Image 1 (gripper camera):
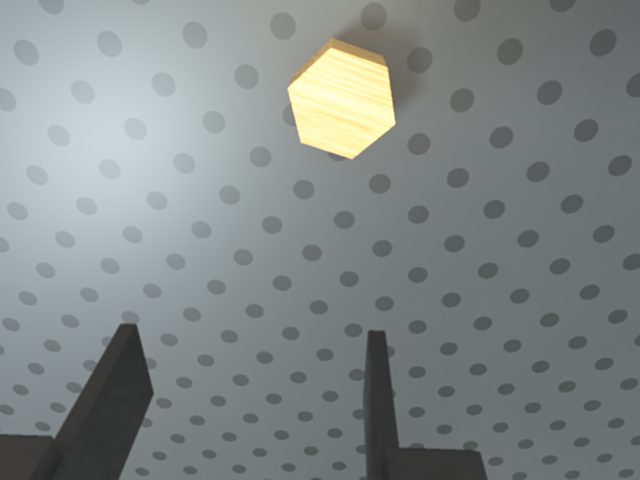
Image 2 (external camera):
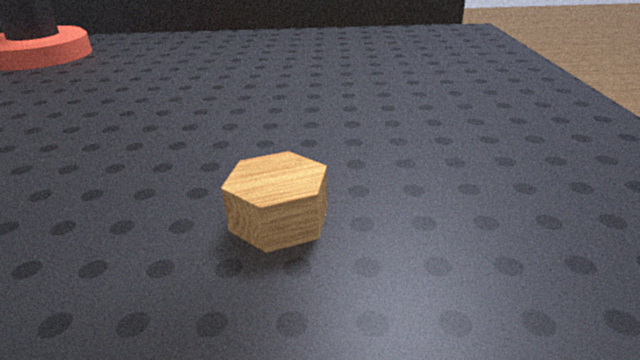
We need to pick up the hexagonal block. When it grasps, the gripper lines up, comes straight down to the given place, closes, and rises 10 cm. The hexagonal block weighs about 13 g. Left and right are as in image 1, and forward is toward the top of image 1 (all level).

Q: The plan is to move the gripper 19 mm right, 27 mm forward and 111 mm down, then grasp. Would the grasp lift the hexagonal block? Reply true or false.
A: true
